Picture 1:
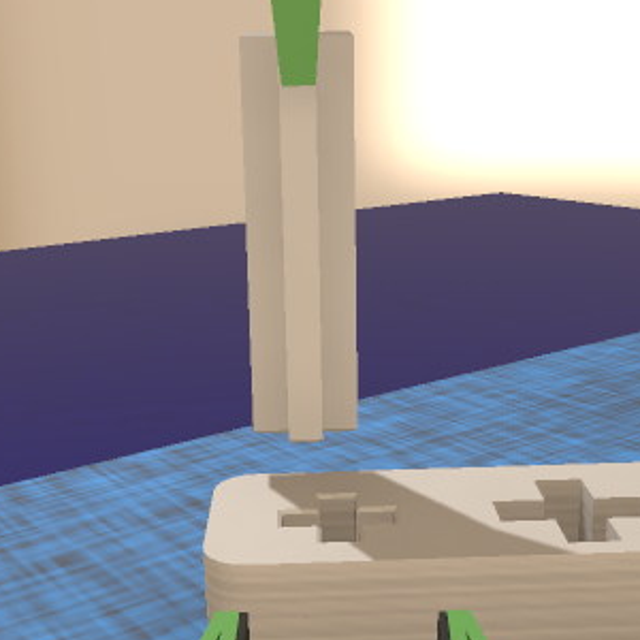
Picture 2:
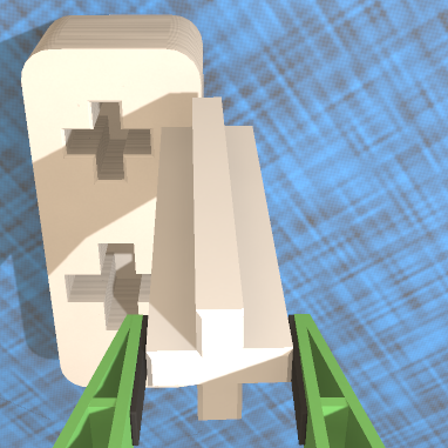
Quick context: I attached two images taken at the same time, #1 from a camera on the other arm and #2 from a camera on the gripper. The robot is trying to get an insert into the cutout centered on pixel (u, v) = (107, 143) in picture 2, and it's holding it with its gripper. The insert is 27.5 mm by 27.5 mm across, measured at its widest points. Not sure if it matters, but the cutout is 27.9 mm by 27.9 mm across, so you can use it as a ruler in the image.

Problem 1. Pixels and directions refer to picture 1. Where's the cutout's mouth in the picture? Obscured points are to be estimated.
(338, 516)
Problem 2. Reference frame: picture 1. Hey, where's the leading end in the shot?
(305, 428)
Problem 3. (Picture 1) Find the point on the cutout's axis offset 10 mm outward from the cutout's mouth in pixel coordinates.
(337, 478)
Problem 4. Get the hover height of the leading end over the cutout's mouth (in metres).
0.0119 m
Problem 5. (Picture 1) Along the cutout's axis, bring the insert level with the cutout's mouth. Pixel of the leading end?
(306, 469)
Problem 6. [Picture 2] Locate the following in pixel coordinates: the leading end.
(207, 137)
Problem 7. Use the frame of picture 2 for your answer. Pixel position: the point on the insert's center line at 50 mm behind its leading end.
(211, 225)
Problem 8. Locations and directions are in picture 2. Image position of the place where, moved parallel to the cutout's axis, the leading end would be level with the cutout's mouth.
(207, 122)
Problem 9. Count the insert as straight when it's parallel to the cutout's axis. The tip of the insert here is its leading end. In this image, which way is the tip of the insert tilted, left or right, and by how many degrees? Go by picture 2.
Left, 2.1 degrees
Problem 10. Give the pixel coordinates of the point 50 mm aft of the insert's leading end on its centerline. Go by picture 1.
(301, 241)
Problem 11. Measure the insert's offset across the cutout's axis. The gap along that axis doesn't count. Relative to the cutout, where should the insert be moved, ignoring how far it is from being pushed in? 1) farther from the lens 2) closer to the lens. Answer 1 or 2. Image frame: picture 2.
1
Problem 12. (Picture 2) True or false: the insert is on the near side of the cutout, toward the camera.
True
